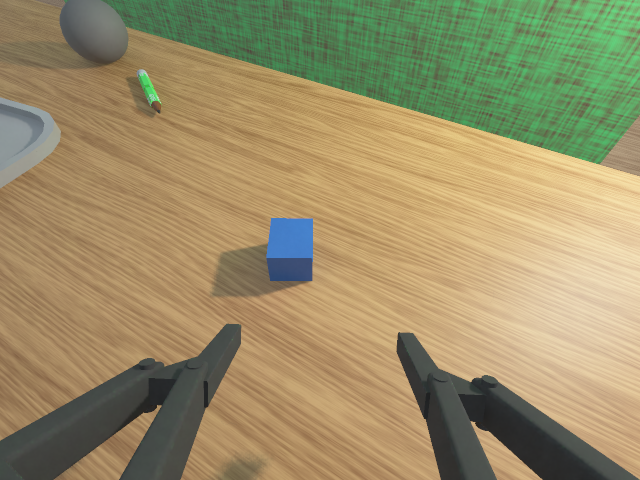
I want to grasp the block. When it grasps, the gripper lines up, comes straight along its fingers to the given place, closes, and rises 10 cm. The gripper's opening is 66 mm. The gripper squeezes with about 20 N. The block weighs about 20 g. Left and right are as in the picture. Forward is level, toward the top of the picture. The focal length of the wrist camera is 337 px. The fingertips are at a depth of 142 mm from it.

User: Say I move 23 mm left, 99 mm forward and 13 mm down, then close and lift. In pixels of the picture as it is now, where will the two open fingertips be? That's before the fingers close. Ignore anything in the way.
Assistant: [230, 196] and [333, 201]

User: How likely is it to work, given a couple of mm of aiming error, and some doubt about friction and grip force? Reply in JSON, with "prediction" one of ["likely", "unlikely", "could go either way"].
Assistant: {"prediction": "unlikely"}

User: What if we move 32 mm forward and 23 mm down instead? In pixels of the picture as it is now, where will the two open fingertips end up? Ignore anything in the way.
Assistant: [256, 297] and [379, 303]

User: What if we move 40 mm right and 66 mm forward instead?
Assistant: [332, 221] and [452, 227]
